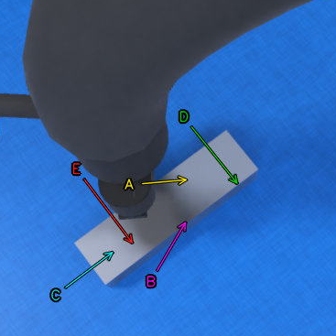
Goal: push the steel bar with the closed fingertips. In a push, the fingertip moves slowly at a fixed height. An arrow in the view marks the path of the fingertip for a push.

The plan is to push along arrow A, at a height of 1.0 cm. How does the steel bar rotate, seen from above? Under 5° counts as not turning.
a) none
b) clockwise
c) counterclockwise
b
